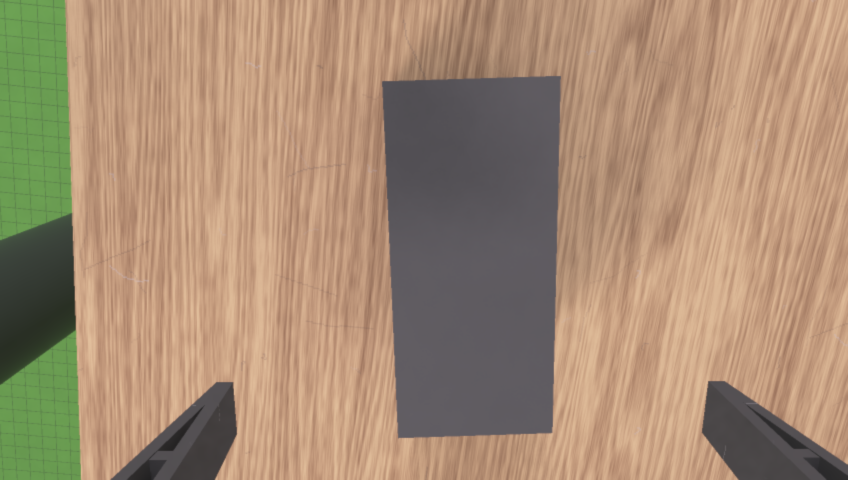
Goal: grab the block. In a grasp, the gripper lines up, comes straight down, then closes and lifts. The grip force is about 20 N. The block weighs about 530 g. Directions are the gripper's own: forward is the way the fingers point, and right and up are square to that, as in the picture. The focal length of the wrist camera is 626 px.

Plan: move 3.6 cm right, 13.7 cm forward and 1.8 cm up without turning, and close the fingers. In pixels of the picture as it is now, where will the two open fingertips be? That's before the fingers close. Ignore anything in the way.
[424, 186] and [645, 187]

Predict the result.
A finger hits the block on the way in.
